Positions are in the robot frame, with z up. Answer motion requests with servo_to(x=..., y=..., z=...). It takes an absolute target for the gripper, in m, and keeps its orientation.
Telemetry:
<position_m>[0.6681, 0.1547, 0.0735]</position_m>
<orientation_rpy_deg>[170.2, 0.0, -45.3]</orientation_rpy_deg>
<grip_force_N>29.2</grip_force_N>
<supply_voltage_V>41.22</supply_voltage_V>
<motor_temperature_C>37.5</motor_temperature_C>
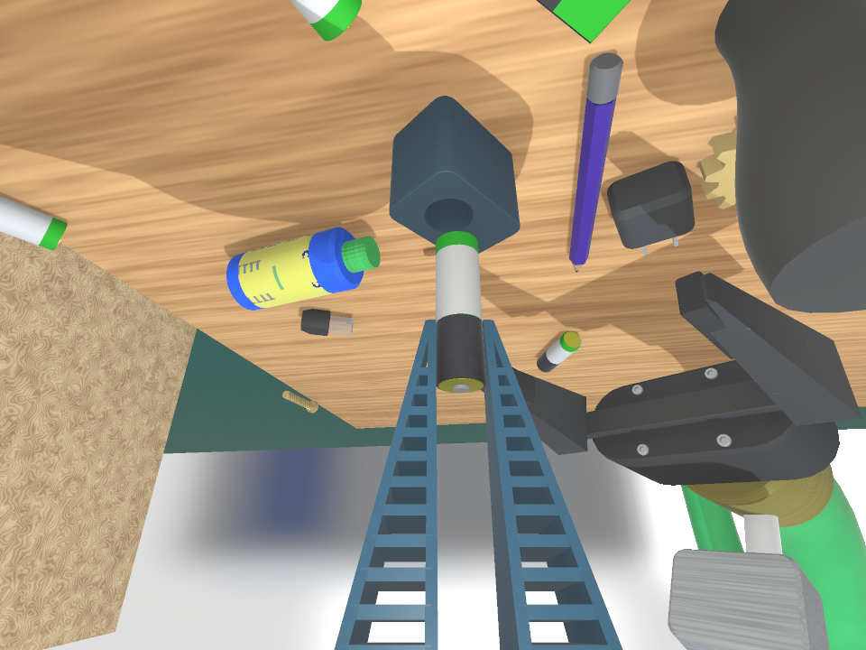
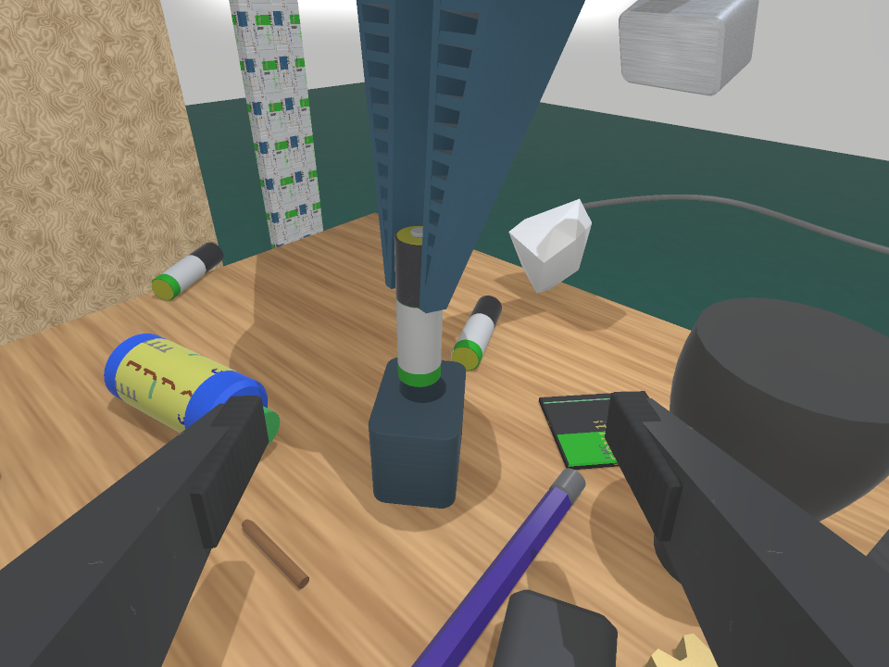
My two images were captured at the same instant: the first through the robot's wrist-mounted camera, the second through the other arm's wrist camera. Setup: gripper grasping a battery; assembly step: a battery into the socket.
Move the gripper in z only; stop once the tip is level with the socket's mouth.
servo_to(x=0.6681, y=0.1547, z=0.0645)
